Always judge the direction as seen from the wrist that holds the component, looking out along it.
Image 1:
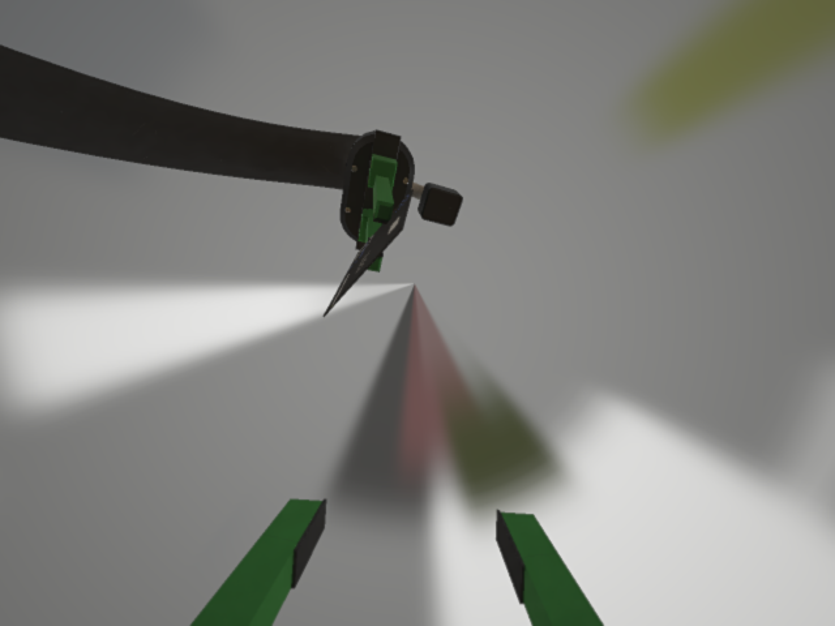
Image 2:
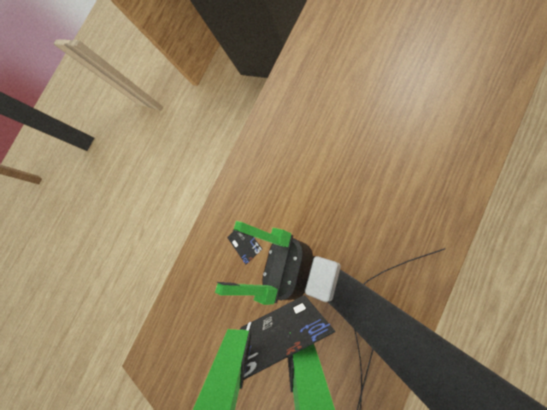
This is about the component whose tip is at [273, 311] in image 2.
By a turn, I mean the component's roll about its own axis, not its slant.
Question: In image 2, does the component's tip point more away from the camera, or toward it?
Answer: away

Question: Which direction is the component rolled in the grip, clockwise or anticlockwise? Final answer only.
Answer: anticlockwise

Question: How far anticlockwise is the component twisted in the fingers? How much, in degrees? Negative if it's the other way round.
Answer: 28
